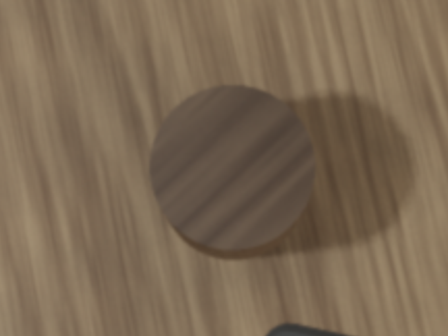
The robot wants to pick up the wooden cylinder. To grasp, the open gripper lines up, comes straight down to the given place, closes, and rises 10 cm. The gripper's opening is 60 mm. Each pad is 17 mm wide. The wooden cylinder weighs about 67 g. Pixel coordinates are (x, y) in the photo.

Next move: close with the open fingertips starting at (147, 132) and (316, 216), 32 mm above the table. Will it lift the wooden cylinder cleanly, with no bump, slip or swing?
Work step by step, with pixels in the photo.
Way in: clear.
The fingers overlap it by 26 mm from their tips.
Width at the pads: 49 mm
Once gripped, the pads press on it head-on.
Weight: about 67 g
Center of mass: (232, 176), 1 mm horizontally from the middle of where it's gripped
The pads can hold that.
Answer: Yes.
